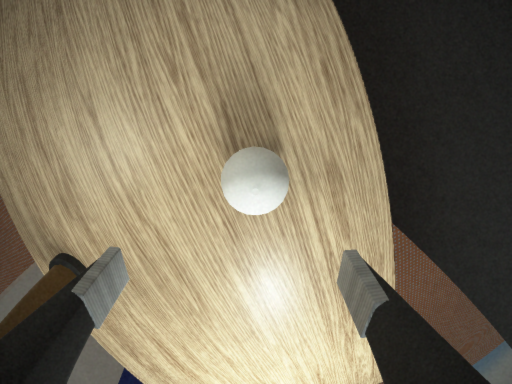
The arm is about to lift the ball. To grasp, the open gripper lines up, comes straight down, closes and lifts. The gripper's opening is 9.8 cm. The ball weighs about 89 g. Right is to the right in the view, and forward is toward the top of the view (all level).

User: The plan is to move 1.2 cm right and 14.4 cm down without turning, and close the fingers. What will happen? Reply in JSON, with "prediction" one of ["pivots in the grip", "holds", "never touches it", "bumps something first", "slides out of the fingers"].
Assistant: {"prediction": "holds"}

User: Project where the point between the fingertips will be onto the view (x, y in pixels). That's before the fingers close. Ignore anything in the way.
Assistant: (254, 178)
